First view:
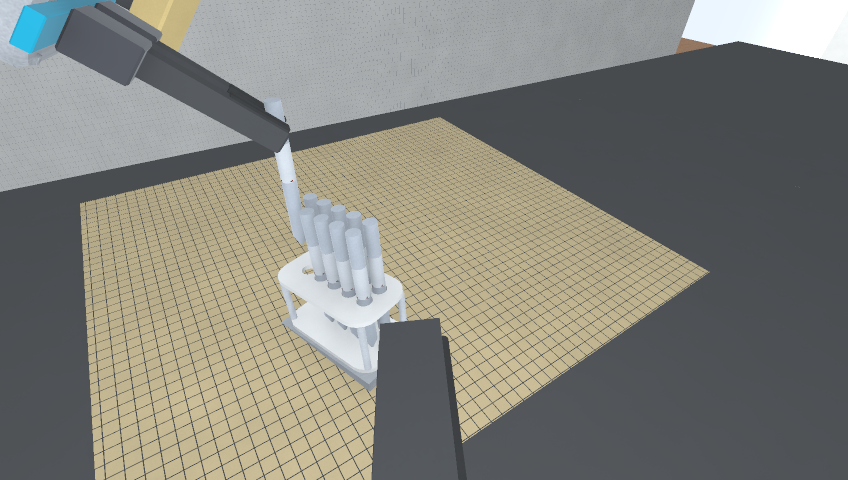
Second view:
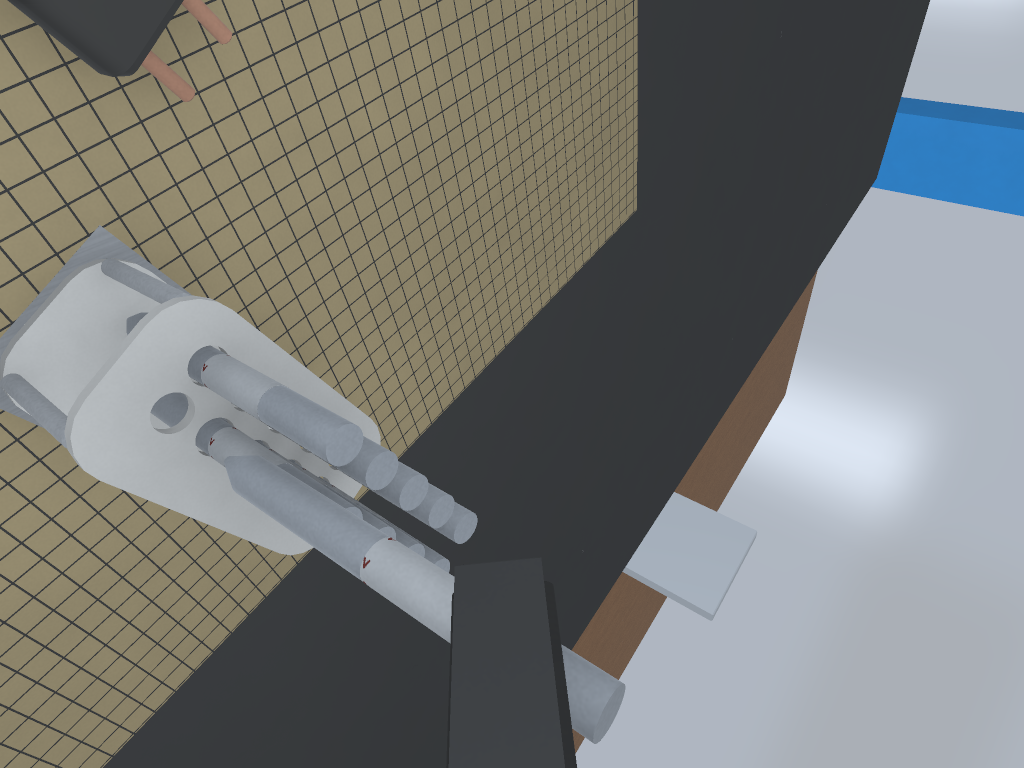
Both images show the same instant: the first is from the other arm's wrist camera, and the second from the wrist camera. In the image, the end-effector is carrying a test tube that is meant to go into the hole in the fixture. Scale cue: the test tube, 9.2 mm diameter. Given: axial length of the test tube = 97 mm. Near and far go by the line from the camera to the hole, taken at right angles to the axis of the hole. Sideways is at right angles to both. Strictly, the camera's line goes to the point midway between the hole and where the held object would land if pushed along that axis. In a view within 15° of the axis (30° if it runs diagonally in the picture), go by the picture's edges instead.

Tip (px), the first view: (302, 243)
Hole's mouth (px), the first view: (309, 269)
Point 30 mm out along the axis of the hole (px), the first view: (300, 235)
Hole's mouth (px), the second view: (173, 413)
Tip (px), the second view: (228, 460)
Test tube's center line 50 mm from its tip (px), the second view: (384, 564)
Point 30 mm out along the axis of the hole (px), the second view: (239, 460)
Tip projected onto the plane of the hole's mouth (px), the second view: (175, 422)
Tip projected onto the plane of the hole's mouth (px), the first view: (309, 271)
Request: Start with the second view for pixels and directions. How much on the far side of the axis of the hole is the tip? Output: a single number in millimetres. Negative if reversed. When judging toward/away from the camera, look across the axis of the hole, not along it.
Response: 2.2
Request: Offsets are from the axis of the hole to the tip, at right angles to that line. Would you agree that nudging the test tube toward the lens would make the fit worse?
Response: No
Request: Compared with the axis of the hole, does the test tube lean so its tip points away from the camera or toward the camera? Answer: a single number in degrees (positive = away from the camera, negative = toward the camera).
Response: -2.3
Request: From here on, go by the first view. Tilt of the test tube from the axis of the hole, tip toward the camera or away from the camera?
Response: Away
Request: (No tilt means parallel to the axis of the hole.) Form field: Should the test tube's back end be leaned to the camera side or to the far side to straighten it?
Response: The back end should be leaned 1.6° to the far side.
